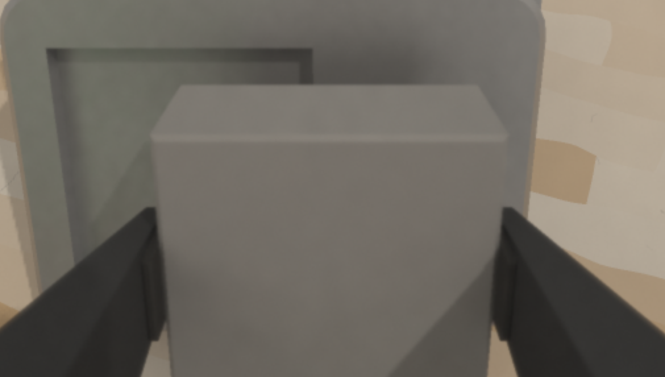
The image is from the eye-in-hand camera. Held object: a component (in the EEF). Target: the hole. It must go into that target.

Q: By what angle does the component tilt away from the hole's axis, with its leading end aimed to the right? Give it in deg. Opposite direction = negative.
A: 0
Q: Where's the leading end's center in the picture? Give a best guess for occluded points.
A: (329, 214)
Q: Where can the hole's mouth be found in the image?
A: (187, 170)
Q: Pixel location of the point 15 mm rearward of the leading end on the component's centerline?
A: (329, 264)
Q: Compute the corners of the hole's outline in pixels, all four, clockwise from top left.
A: (45, 48), (312, 48), (314, 279), (76, 279)
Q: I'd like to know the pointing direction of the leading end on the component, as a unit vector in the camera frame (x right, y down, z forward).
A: [0.00, -0.33, 0.94]
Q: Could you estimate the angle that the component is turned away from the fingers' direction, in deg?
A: 0 degrees
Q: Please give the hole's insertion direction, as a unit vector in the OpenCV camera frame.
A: [0.00, -0.33, 0.94]
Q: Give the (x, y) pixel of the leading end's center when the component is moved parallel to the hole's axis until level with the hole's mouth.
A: (329, 172)
